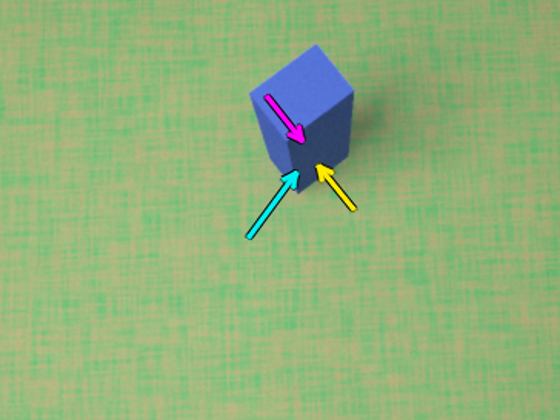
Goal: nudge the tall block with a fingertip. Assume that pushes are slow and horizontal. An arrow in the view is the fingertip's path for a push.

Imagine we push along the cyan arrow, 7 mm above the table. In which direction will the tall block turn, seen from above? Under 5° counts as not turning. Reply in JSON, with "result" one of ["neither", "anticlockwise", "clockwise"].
{"result": "neither"}
